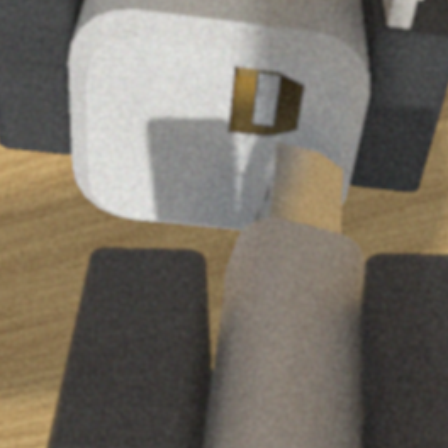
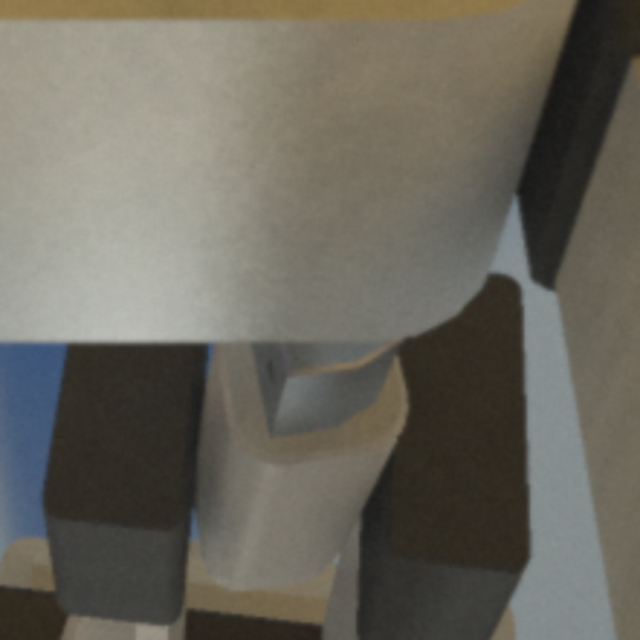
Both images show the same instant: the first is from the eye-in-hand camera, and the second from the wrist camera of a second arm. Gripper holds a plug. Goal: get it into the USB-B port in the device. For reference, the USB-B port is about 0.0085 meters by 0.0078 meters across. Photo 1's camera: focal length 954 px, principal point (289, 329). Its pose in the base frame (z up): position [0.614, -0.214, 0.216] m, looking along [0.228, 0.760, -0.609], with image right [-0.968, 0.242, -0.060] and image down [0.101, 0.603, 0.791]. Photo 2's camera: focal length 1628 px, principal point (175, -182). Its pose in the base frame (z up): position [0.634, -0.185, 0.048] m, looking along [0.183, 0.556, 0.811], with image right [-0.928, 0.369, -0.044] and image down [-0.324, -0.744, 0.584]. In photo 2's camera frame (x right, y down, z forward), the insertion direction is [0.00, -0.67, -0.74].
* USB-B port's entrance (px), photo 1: (266, 104)
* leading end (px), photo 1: (300, 177)
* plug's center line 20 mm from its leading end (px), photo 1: (289, 327)
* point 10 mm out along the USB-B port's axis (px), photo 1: (264, 158)
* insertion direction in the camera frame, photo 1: [0.00, -0.73, 0.69]
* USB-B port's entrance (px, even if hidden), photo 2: (279, 214)
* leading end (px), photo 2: (333, 301)
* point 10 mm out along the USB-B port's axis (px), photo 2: (271, 297)
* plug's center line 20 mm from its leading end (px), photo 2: (298, 408)
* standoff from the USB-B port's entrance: 1.18 cm
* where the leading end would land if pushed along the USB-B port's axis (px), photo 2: (349, 205)
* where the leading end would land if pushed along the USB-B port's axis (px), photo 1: (299, 112)
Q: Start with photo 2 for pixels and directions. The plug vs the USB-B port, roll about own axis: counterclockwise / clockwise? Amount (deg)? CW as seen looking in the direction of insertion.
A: 10° clockwise
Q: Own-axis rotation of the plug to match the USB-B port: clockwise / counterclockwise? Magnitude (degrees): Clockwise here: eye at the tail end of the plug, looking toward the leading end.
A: 10° counterclockwise
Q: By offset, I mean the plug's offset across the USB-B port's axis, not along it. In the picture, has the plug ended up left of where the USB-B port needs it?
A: No
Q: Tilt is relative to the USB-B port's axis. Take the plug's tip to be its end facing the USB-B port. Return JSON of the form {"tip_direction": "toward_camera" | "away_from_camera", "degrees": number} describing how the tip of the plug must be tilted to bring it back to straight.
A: {"tip_direction": "away_from_camera", "degrees": 4}
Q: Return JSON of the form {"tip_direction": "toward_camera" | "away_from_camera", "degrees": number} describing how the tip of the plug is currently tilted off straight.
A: {"tip_direction": "toward_camera", "degrees": 4}
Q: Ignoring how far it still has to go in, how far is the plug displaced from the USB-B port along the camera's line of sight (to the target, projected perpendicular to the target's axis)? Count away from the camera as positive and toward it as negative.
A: +1.2 mm
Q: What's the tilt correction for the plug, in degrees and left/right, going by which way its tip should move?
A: 3° left
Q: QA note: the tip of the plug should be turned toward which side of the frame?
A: Left
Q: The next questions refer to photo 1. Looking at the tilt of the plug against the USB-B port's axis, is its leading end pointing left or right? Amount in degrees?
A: 3° right
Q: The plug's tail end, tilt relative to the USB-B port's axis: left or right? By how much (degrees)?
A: 3° left
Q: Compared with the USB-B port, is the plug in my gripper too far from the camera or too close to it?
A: It's too far from the camera.
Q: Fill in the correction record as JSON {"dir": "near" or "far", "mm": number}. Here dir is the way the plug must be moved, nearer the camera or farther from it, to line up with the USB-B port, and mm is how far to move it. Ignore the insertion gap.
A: {"dir": "near", "mm": 1.0}
